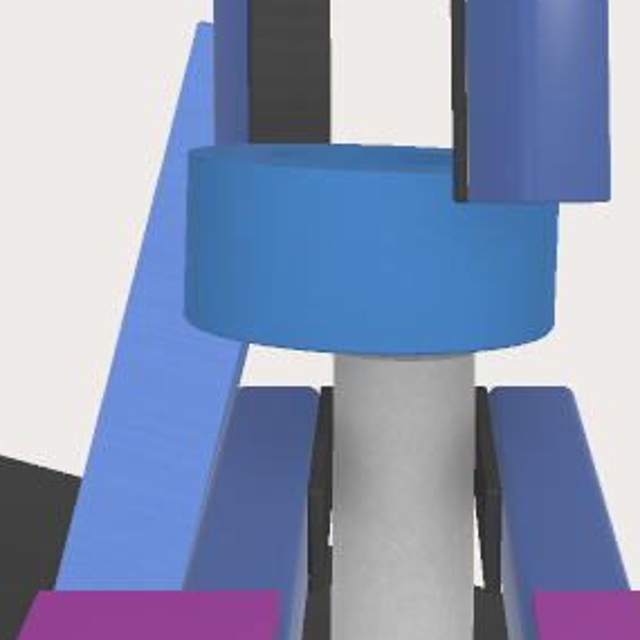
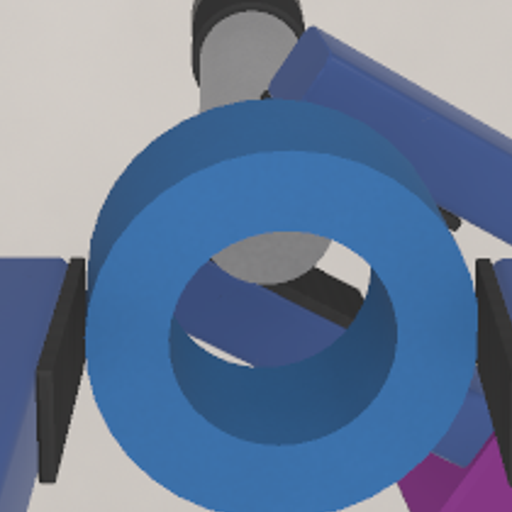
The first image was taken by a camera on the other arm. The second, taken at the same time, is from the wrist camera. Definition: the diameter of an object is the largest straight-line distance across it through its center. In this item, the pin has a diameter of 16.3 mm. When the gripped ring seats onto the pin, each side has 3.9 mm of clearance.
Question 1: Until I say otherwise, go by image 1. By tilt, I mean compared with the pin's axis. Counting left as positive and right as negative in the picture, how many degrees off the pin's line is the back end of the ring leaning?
-2°

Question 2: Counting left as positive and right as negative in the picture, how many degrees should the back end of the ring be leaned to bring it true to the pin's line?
2°

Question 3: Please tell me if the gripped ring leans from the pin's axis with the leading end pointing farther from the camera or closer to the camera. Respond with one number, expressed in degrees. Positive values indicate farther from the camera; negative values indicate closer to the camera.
+3

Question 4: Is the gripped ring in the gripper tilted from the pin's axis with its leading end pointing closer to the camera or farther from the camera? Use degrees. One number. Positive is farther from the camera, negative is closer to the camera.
+3

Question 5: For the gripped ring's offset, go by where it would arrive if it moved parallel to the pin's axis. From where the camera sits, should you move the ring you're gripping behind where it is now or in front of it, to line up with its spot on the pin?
Behind

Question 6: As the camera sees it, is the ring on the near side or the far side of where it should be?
the near side
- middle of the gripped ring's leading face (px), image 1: (369, 318)
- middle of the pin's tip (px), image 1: (404, 350)
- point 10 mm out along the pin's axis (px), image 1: (405, 263)
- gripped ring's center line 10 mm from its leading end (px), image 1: (372, 230)
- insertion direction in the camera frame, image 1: [-0.01, 1.00, 0.00]
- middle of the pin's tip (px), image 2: (266, 219)
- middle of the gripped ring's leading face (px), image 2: (267, 270)
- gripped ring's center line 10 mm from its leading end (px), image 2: (275, 306)
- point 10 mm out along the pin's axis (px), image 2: (270, 251)
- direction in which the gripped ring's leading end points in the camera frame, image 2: [-0.06, -0.19, 0.98]
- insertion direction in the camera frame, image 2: [-0.01, -0.19, 0.98]
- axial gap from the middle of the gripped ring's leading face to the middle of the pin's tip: 3.9 mm
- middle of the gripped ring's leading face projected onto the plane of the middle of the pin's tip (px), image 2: (266, 257)
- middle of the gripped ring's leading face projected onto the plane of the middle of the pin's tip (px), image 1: (368, 353)
